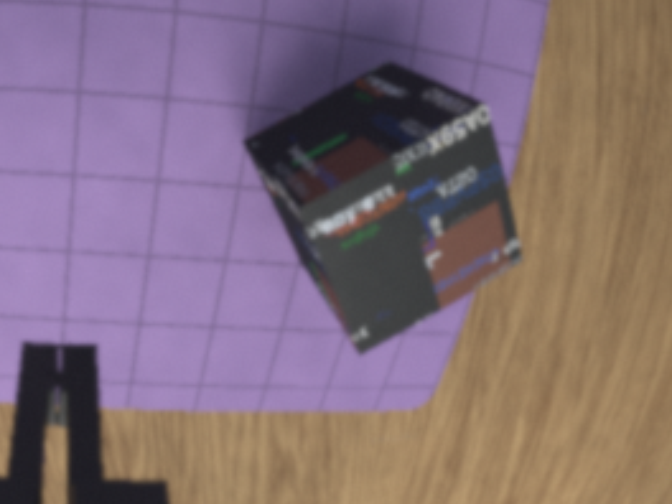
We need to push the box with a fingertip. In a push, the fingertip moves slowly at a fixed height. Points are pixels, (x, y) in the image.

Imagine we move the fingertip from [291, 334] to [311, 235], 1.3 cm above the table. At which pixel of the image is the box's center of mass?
[380, 196]

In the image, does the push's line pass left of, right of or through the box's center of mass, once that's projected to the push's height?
Left of it

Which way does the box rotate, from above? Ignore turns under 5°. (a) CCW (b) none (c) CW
c
